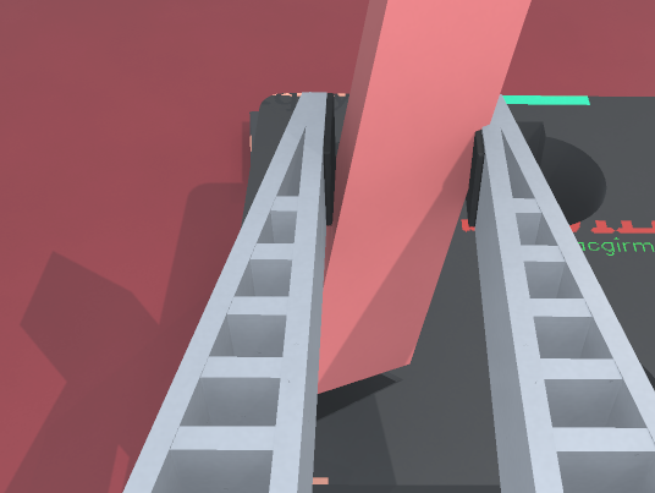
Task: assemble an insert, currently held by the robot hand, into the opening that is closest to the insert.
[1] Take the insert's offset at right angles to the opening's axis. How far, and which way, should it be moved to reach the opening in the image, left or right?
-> 2.1 mm left

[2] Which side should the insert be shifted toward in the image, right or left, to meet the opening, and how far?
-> Left, 2.1 mm

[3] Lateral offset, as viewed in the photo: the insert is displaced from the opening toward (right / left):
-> Right

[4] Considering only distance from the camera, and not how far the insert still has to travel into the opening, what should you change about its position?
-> Move it farther from the camera

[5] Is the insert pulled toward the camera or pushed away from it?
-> pulled

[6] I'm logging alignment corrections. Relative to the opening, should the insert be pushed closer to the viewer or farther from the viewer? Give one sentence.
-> It should be pushed farther from the viewer.

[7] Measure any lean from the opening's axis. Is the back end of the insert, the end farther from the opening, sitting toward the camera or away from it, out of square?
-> Away from it

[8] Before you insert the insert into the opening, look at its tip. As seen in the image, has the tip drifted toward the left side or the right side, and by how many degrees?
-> The left side, 11 degrees
